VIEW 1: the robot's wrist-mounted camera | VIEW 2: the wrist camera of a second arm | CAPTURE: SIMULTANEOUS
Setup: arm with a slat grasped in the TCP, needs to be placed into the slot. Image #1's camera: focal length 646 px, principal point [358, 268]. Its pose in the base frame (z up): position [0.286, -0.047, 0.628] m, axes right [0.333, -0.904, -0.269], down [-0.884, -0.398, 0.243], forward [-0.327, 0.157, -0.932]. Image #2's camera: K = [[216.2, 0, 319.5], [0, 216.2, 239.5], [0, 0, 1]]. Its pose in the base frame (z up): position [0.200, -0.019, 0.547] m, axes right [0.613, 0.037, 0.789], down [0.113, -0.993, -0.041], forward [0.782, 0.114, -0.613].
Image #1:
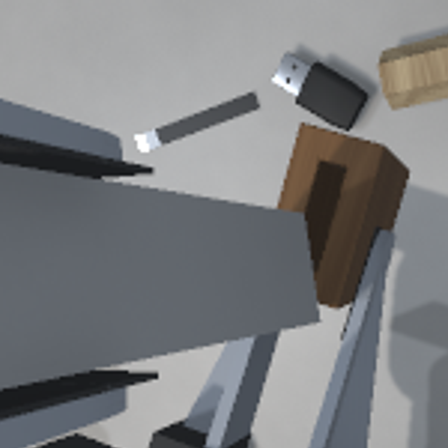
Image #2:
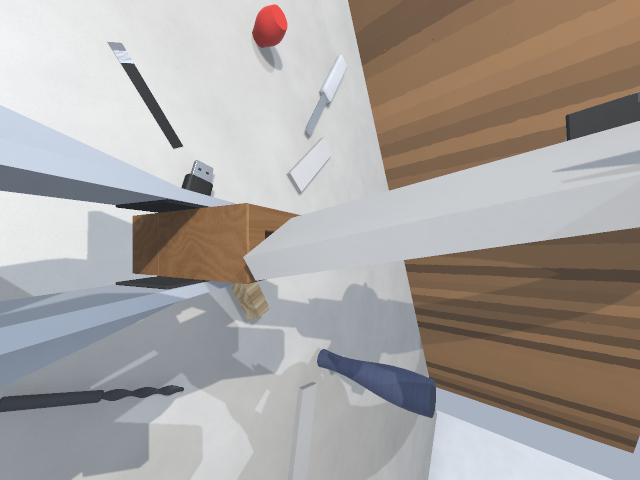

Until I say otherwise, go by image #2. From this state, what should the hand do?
Swing the slat's tail end 10° down in the image, pivoting on its leading end. Twist it 27° clockwise, as seen from its tail end. Move the slat 12 mm farther from the camera. Then slide it straight in.
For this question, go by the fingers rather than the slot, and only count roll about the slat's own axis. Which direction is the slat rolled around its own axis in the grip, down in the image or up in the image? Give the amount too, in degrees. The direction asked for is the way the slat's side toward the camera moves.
8° down
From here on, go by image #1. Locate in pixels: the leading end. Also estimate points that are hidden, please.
[300, 270]
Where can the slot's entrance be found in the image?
[318, 215]
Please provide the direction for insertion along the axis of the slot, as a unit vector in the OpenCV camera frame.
[0.19, -0.04, 0.98]
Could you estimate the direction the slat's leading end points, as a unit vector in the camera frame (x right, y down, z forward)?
[0.35, -0.01, 0.94]
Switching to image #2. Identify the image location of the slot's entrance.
[290, 243]
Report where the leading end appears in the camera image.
[275, 244]
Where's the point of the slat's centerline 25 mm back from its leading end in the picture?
[372, 222]
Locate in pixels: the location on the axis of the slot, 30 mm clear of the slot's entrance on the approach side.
[390, 242]
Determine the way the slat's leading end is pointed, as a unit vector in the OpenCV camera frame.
[-0.88, 0.19, 0.43]
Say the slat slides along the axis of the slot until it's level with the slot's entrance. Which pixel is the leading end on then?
[265, 244]
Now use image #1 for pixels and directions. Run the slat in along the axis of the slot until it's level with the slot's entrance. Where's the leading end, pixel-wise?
[304, 269]
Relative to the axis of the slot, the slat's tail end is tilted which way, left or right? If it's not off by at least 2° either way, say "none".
Left
